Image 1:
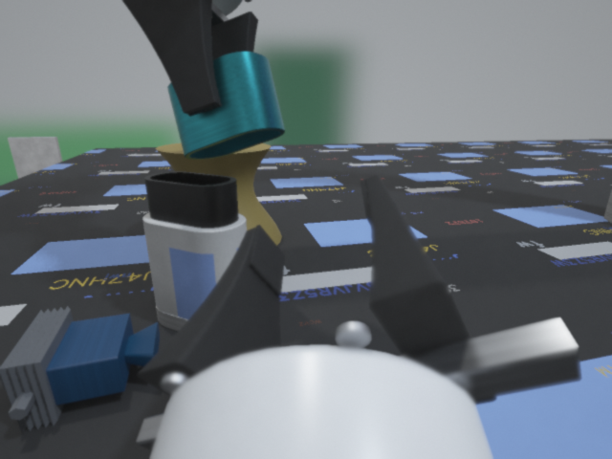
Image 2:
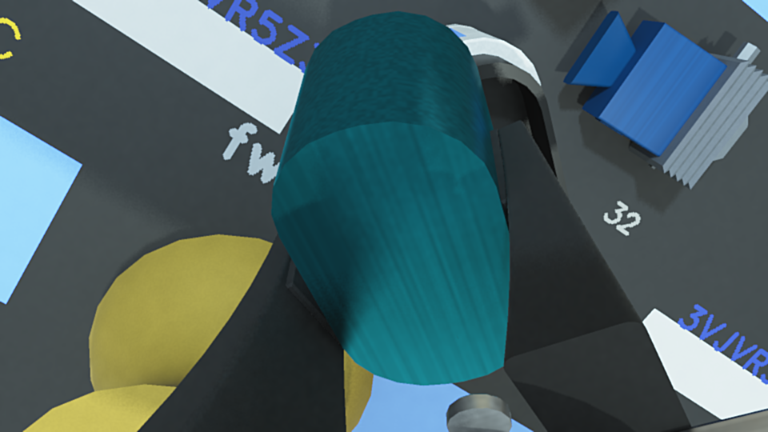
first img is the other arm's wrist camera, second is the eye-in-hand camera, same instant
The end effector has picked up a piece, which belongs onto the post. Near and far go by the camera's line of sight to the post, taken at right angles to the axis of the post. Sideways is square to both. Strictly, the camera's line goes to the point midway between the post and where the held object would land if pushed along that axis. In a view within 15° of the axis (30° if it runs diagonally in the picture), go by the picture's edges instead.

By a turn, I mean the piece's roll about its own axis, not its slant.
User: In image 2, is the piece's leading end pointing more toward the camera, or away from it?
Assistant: Away
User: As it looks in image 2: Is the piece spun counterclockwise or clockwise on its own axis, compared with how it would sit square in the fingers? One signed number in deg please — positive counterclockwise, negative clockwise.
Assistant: -11
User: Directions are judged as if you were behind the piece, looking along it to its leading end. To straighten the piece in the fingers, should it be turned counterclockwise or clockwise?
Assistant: Counterclockwise
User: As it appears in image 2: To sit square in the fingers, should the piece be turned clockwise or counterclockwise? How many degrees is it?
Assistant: Counterclockwise, 11 degrees
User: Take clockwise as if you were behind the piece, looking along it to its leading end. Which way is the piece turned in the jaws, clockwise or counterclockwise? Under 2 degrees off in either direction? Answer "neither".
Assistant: Clockwise
